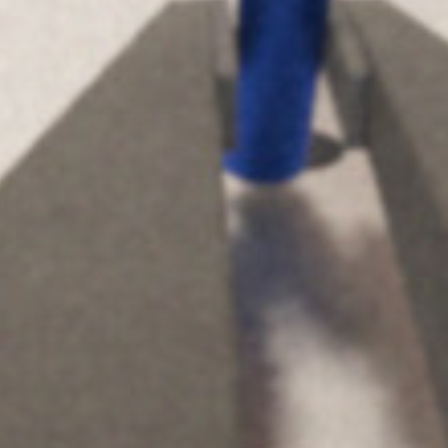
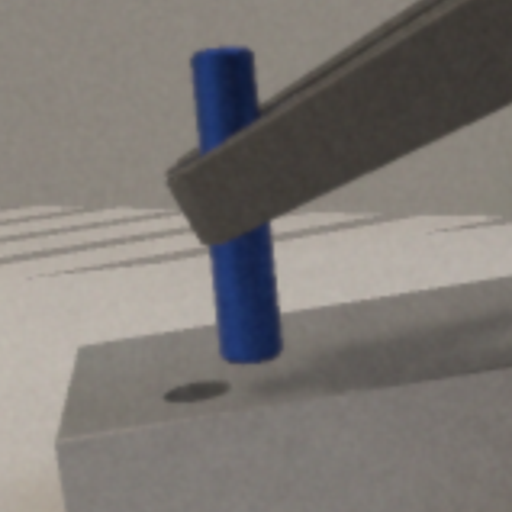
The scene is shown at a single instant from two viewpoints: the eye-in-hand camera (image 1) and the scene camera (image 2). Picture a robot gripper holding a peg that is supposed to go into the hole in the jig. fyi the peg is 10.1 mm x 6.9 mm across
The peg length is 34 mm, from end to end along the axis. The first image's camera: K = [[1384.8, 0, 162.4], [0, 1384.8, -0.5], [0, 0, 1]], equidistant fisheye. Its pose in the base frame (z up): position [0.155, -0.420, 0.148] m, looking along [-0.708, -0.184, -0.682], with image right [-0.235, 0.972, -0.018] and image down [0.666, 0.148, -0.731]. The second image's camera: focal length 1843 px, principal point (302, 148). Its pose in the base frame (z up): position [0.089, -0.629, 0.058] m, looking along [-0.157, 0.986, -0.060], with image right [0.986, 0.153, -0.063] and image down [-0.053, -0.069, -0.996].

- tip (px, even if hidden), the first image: (263, 167)
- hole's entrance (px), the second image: (197, 391)
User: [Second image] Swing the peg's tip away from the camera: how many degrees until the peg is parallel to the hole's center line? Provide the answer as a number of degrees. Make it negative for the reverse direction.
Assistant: 3
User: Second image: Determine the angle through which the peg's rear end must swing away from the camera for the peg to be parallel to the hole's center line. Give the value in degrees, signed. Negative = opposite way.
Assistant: -3
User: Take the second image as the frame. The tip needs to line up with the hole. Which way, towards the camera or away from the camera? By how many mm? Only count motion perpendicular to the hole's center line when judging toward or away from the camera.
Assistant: 5 mm away
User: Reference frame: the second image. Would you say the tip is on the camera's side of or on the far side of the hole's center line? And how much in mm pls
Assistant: 5 mm to the camera's side
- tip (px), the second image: (252, 359)
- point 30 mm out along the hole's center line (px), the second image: (155, 123)
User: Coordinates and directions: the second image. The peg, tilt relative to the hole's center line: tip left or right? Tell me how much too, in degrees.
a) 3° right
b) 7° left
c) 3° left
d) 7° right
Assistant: c
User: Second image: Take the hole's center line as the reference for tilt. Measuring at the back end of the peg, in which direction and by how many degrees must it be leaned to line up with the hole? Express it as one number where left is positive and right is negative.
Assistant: +3°
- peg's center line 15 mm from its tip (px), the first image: (274, 76)
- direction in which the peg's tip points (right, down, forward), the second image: [0.10, 0.99, 0.01]
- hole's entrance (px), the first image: (300, 150)
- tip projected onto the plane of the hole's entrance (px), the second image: (257, 390)
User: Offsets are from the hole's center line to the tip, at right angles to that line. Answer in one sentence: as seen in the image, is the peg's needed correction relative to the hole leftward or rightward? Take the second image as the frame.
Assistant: Its needed correction is leftward.
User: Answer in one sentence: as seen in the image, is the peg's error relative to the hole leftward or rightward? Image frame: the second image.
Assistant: Its error is rightward.
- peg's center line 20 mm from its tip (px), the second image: (233, 174)
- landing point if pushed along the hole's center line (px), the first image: (262, 188)
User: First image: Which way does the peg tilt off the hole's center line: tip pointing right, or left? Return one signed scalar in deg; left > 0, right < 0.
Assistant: 3
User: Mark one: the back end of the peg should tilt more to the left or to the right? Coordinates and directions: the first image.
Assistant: left
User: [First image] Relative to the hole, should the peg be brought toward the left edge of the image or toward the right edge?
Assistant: It should be brought toward the right edge.
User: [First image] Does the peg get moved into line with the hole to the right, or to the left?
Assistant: right
